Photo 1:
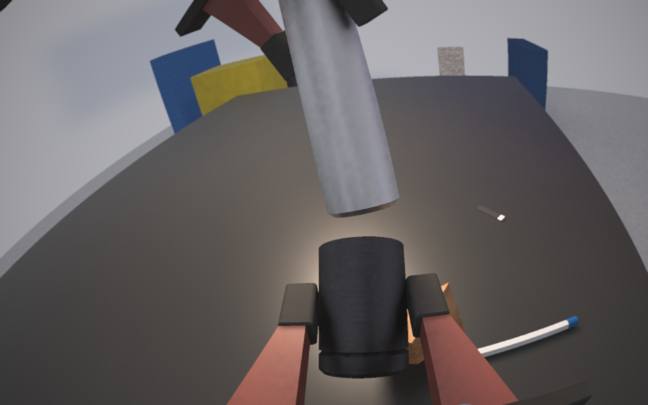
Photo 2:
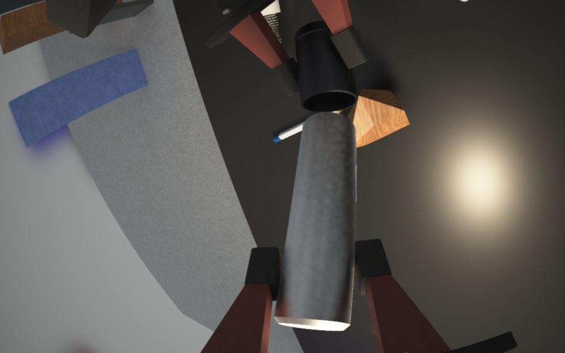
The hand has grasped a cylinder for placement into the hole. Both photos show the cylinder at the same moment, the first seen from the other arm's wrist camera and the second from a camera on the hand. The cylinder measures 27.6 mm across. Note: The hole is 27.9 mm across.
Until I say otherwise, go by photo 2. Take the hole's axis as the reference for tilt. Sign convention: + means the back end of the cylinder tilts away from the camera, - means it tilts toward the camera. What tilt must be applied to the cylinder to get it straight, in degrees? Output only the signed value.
+28
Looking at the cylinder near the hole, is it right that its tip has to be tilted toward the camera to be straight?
Yes
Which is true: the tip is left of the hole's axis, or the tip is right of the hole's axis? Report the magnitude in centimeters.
left, 0.20 cm
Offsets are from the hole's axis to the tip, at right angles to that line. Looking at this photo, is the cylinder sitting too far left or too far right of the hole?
It's sitting too far left.
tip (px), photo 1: (364, 209)
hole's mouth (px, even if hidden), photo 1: (361, 247)
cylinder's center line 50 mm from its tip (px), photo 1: (334, 80)
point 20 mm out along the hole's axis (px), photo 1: (358, 196)
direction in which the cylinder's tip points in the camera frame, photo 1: [0.22, 0.97, 0.08]
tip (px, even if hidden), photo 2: (329, 128)
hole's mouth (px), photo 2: (329, 102)
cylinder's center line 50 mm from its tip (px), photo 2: (323, 216)
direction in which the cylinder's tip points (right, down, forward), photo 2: [0.15, -0.83, 0.55]
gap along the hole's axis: 1.42 cm
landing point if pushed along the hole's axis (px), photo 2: (326, 103)
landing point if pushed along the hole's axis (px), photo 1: (366, 246)
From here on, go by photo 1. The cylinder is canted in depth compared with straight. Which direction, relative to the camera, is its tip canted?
Away from the camera
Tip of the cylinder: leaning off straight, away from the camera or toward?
Away
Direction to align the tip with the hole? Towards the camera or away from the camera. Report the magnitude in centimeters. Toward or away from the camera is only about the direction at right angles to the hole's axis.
away, 0.10 cm
